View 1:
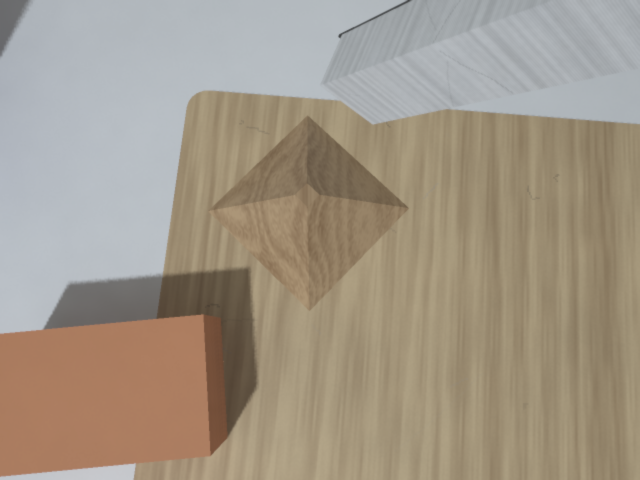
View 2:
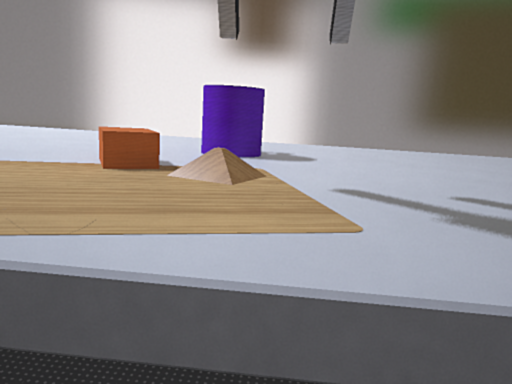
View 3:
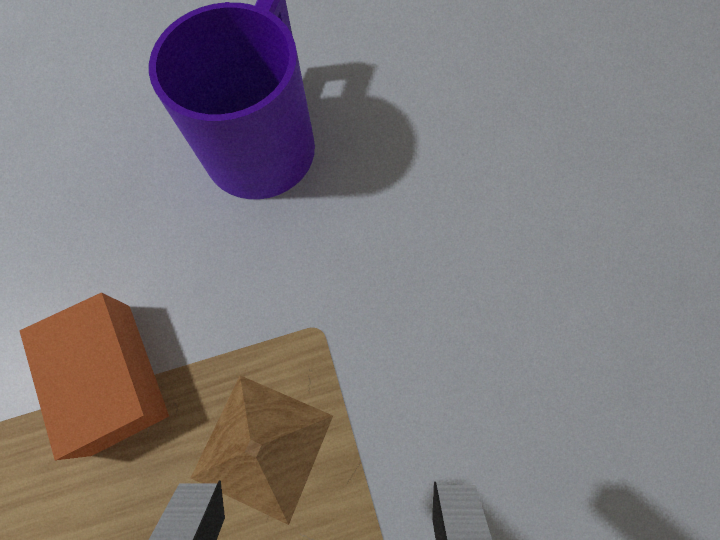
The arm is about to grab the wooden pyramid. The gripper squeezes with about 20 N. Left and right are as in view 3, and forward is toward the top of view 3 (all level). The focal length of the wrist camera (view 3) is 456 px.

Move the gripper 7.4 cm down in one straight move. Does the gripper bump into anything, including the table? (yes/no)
no

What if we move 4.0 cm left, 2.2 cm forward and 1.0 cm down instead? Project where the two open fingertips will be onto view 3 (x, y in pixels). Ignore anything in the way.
(120, 421) and (305, 422)

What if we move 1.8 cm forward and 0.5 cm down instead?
(233, 433) and (427, 434)

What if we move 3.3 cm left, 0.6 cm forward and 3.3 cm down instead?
(163, 466) and (329, 467)
